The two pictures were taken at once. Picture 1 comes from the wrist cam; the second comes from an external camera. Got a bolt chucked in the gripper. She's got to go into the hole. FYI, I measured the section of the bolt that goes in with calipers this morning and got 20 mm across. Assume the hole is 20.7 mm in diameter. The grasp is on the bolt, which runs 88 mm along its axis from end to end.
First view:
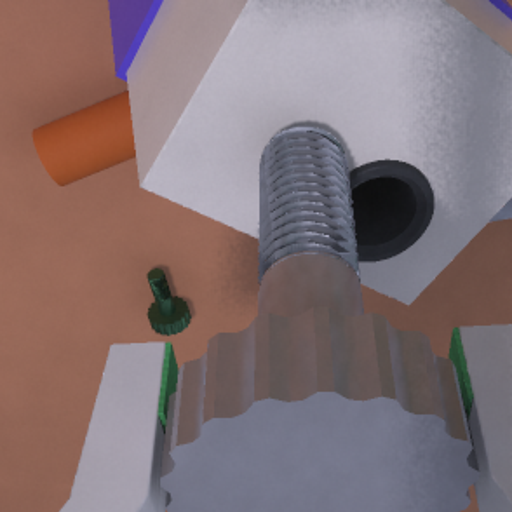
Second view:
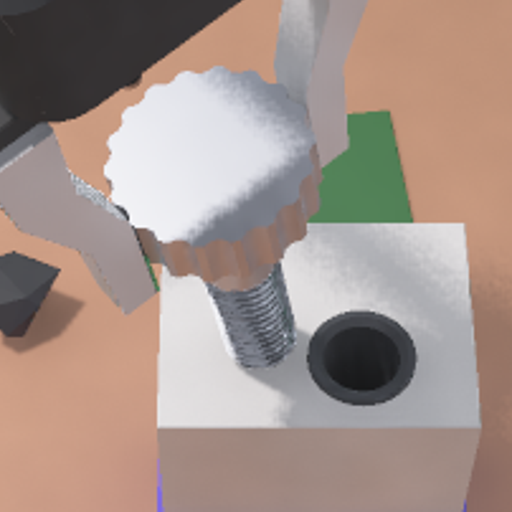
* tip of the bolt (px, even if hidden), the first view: (303, 163)
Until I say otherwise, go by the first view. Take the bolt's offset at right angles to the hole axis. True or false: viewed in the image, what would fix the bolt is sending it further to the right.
True
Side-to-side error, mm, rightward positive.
-12 mm
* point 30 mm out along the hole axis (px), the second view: (369, 289)
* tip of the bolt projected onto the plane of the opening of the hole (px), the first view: (302, 159)
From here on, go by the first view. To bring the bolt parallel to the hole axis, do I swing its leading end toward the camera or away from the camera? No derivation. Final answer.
toward
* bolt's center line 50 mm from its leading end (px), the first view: (311, 318)
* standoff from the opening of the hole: 2 mm
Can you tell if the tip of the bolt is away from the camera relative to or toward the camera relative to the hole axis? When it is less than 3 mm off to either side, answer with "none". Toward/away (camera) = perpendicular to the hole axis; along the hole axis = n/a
toward
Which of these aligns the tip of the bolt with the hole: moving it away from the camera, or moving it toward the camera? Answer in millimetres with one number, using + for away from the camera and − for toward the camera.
25
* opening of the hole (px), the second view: (362, 354)
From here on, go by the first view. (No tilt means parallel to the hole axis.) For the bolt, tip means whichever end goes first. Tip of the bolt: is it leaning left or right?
Right.
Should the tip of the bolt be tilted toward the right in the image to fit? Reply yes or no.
no
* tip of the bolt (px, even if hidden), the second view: (261, 338)
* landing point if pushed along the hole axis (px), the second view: (261, 342)
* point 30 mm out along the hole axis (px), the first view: (413, 298)
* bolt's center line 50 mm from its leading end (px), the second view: (233, 242)
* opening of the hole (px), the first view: (379, 217)
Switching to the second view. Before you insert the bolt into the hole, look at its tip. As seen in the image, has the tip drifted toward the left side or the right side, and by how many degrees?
The right side, 7.8 degrees
